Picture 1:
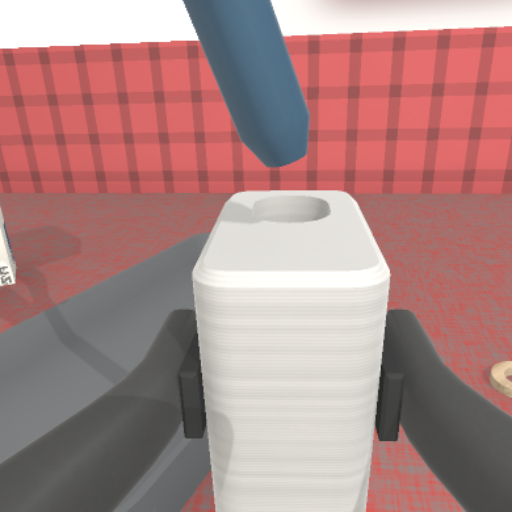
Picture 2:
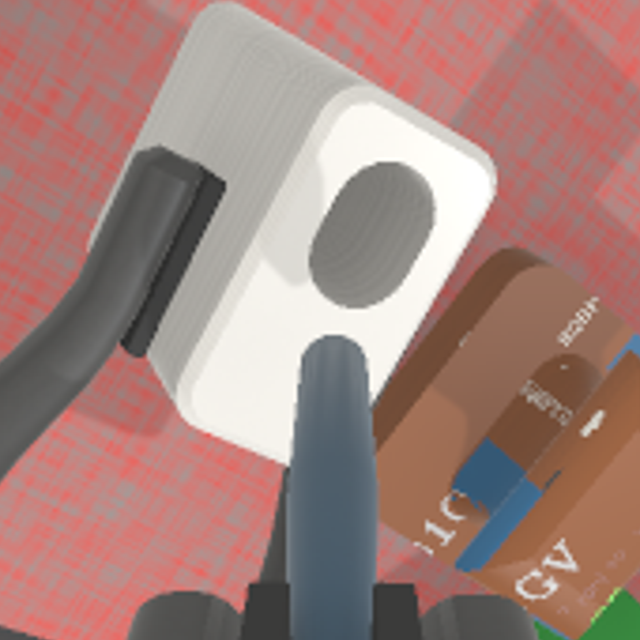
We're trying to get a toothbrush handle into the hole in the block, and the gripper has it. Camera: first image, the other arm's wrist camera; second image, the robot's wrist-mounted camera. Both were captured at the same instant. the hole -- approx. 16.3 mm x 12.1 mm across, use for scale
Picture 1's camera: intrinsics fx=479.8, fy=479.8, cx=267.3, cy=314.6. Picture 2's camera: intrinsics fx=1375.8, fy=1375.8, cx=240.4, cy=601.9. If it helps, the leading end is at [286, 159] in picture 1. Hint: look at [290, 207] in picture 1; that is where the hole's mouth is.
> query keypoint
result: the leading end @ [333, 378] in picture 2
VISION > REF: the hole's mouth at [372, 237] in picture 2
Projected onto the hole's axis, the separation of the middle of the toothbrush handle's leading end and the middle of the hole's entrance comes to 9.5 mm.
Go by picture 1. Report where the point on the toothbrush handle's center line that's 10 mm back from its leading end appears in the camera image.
[253, 75]
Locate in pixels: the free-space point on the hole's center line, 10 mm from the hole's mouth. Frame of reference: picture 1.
[291, 140]
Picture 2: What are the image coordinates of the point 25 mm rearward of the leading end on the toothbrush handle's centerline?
[332, 448]
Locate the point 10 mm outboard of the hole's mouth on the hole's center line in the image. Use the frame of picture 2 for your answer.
[406, 266]
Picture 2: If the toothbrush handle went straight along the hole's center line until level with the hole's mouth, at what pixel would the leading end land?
[305, 345]
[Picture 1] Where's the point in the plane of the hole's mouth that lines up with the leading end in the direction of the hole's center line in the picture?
[286, 234]
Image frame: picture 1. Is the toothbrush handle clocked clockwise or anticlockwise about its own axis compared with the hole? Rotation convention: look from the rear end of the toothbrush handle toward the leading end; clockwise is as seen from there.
anticlockwise
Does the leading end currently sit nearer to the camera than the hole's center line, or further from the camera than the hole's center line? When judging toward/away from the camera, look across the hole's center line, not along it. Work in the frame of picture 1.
nearer
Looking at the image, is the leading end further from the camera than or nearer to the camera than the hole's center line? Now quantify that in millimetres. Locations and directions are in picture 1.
nearer, 13.6 mm
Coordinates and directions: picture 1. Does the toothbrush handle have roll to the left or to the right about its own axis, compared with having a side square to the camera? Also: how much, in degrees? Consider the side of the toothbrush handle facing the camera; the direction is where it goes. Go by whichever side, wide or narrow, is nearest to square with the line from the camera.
right, 25°
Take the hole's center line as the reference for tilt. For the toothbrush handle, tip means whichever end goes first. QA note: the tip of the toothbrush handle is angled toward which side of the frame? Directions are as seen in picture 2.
Right
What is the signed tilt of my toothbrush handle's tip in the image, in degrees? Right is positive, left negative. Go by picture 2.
19°
